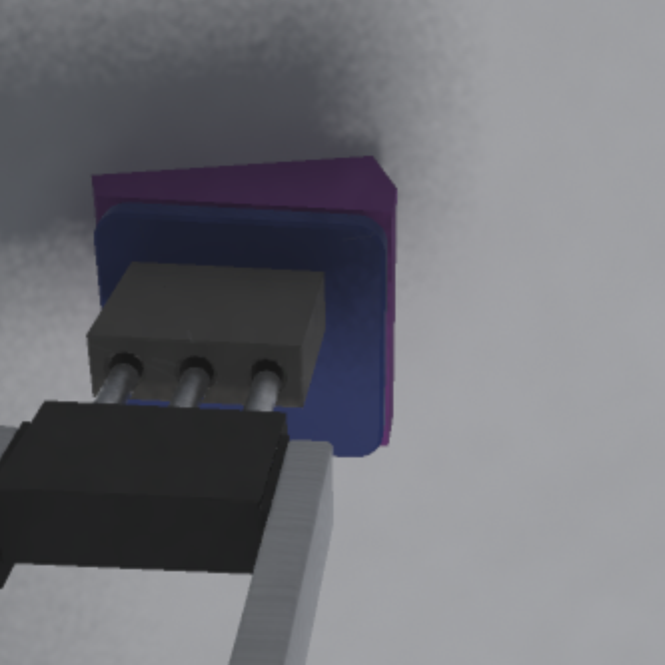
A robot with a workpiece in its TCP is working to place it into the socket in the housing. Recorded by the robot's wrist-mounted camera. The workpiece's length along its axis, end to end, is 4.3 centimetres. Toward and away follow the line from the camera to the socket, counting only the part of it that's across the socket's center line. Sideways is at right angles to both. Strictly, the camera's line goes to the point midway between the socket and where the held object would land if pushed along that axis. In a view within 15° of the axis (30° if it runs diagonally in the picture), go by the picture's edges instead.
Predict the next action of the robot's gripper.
It's lined up and straight, so guide it straight in.
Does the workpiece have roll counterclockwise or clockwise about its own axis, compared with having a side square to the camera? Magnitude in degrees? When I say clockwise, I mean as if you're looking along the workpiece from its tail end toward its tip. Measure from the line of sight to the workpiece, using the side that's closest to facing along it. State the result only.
23 degrees counterclockwise
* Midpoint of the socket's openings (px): [195, 373]
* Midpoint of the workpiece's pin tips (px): [196, 379]
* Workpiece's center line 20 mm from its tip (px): [168, 442]
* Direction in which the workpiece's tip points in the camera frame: [0.00, -0.47, 0.89]
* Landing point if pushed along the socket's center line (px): [198, 373]
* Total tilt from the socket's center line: 0 degrees
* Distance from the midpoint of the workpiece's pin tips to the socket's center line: 0.5 mm
